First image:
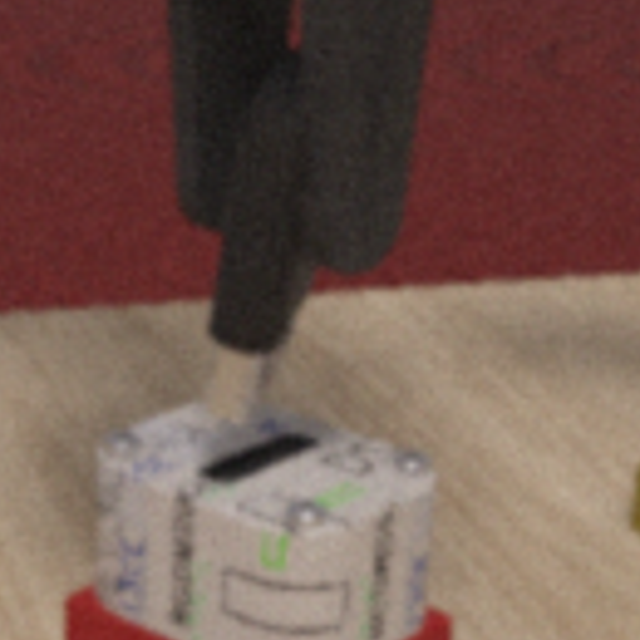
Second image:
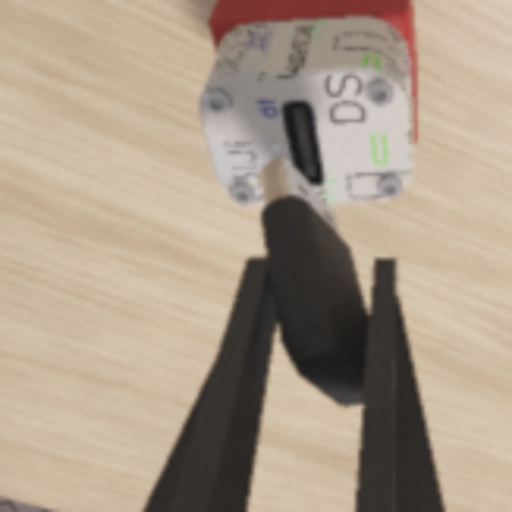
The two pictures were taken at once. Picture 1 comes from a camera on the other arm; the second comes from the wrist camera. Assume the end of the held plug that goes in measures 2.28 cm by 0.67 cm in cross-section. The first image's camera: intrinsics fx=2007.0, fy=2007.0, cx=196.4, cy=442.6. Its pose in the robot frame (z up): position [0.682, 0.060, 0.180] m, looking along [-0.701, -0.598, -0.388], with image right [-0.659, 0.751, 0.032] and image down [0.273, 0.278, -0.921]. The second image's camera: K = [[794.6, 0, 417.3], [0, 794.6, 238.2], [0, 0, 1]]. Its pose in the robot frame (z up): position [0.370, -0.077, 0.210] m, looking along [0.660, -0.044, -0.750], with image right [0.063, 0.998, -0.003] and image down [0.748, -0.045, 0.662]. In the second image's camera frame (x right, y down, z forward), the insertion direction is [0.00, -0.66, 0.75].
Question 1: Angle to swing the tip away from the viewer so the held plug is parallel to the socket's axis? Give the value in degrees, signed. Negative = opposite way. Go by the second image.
2.2
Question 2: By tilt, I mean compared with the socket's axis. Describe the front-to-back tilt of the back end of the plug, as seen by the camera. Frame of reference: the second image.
Leaning away from the camera
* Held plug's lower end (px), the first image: [248, 378]
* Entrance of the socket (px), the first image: [259, 457]
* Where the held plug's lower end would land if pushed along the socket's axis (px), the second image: [305, 157]
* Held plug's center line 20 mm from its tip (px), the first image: [269, 260]
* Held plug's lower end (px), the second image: [298, 193]
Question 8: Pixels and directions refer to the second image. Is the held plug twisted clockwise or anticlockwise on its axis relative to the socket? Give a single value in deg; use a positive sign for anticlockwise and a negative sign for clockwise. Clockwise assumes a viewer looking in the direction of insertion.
23.3
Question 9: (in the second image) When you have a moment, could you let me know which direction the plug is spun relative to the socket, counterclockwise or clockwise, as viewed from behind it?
Counterclockwise
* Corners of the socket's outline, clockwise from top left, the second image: [279, 101], [311, 99], [327, 185], [296, 187]
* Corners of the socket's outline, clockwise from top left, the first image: [189, 472], [290, 429], [326, 442], [226, 487]
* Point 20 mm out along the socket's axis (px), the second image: [293, 201]
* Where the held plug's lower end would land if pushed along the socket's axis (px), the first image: [244, 463]
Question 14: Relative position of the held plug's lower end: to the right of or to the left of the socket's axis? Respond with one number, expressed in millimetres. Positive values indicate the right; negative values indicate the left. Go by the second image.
1
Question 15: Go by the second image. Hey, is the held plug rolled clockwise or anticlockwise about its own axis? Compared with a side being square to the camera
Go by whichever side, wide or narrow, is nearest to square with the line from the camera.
Anticlockwise
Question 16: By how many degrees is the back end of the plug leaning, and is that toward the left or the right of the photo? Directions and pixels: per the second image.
15.4°, toward the right.
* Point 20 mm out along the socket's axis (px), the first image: [265, 329]
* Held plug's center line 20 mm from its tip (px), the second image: [313, 262]
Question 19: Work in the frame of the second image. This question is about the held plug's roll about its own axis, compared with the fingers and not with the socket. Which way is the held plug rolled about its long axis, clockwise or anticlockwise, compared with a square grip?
Anticlockwise
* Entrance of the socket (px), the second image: [304, 145]
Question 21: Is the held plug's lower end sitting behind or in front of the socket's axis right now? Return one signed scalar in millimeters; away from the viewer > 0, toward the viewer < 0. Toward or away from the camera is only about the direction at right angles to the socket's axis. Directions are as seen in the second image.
3
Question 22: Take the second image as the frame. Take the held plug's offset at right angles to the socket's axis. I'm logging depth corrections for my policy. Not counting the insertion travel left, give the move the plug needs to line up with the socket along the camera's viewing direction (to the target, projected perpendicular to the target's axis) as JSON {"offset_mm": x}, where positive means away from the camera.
{"offset_mm": -3}
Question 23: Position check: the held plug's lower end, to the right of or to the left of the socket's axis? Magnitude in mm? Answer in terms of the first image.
2 mm left
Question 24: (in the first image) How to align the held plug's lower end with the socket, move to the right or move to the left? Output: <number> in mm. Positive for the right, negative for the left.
2
